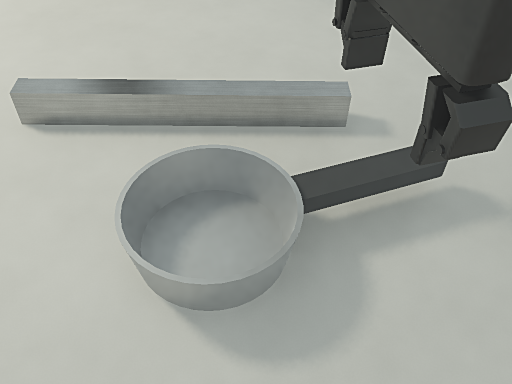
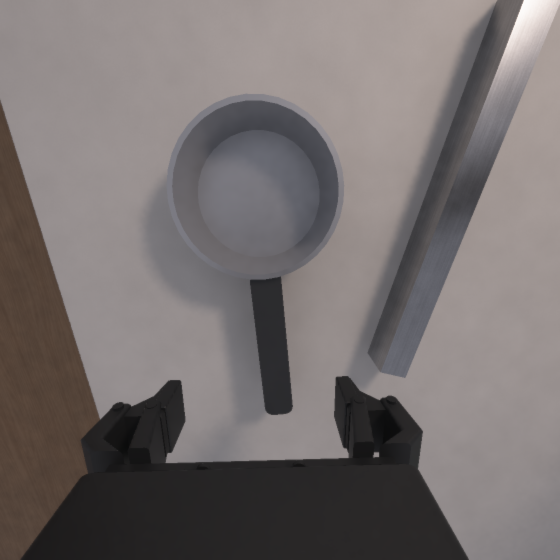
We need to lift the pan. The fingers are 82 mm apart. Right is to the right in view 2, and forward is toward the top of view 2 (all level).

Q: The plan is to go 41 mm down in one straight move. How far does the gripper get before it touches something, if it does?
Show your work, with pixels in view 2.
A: Path of the gripper's tip: (259, 399) to (262, 359)
Height above the table: 89 mm to 48 mm
Nothing is in the way.
Answer: All the way
